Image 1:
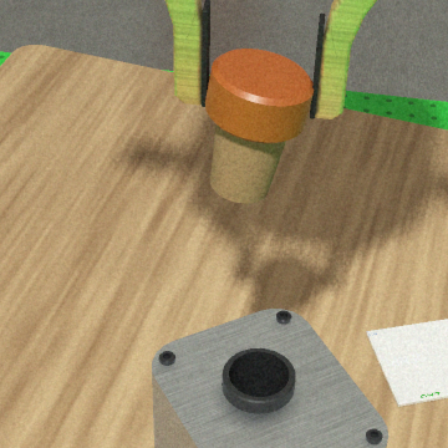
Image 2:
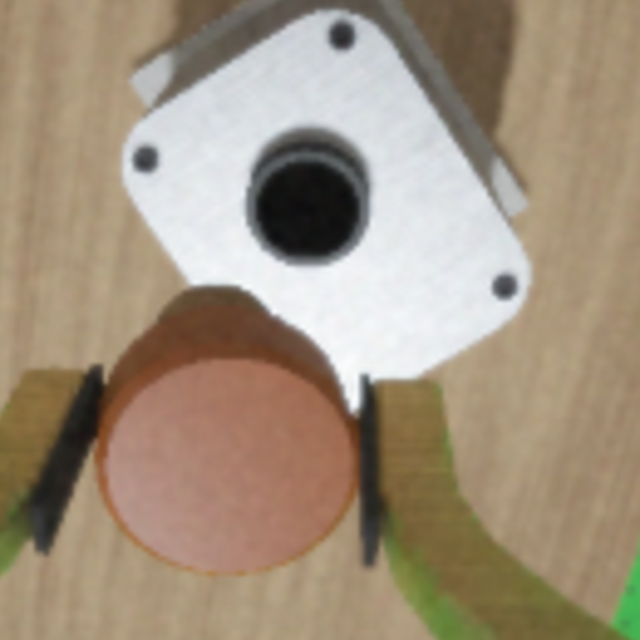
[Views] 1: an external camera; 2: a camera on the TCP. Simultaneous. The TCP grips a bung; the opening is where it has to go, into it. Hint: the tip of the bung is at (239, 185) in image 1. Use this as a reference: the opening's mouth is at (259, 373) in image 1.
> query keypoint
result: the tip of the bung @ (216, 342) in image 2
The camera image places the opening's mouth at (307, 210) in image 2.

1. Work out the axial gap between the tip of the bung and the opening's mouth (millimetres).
57.1 mm
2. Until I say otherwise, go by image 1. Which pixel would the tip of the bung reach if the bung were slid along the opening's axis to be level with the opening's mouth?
(231, 359)
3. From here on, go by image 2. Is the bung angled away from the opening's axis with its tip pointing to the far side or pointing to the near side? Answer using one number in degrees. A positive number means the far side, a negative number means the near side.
+4
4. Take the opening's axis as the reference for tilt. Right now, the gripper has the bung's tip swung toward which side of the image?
Left
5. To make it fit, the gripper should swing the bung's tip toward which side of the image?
Right
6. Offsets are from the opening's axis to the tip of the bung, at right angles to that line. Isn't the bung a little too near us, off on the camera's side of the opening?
Yes
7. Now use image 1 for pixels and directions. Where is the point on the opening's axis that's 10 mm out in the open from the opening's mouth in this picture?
(261, 347)
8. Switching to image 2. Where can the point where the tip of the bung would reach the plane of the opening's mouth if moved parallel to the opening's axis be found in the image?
(256, 182)
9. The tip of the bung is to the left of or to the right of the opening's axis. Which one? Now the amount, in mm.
left, 8.1 mm
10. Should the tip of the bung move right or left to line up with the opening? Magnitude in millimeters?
right, 8.1 mm
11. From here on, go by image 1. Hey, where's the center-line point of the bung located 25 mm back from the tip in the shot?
(261, 87)
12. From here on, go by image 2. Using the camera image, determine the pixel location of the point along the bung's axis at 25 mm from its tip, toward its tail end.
(228, 451)
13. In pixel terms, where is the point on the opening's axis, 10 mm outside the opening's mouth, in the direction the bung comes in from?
(305, 232)
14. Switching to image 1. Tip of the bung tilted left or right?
Left
